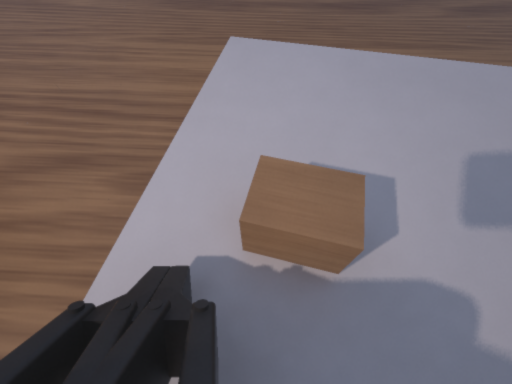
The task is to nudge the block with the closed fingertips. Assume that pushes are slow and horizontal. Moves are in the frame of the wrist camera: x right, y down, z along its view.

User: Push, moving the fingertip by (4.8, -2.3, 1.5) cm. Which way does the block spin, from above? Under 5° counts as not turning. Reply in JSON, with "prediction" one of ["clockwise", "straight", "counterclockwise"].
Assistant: {"prediction": "clockwise"}
